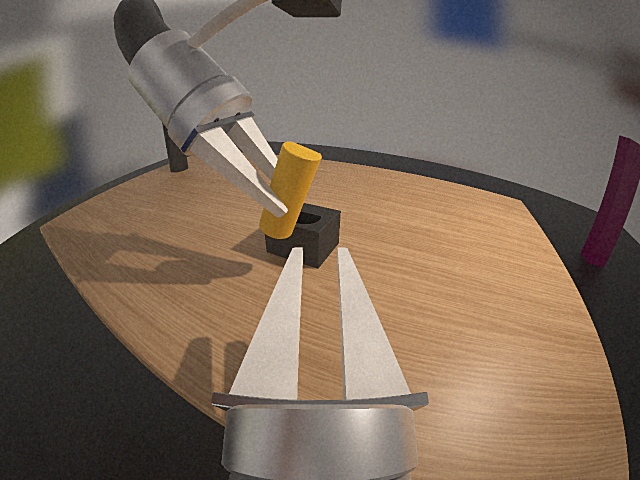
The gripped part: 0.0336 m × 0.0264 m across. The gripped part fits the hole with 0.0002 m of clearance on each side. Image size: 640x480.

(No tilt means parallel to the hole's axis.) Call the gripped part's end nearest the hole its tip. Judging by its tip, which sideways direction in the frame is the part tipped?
Left

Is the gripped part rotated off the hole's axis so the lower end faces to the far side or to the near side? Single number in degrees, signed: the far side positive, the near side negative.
10

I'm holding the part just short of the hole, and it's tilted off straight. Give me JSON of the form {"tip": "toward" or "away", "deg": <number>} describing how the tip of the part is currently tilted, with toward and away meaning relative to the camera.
{"tip": "away", "deg": 10}

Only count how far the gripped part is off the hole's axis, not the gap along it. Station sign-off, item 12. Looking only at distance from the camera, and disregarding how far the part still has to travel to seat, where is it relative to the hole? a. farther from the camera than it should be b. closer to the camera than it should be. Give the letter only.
b

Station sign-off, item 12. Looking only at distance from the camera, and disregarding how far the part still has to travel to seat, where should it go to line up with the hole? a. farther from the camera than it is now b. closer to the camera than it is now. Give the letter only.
a

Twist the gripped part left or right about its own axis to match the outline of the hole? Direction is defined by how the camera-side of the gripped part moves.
left

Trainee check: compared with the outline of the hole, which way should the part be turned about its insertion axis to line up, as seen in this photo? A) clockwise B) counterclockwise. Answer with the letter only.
A
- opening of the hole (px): (305, 216)
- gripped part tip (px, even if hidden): (275, 227)
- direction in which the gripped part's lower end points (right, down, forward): [-0.35, 0.73, 0.59]
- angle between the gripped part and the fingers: 62°
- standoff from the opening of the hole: 5.8 mm
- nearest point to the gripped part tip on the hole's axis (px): (305, 212)
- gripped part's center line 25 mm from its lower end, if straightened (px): (274, 203)
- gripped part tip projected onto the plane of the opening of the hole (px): (276, 232)
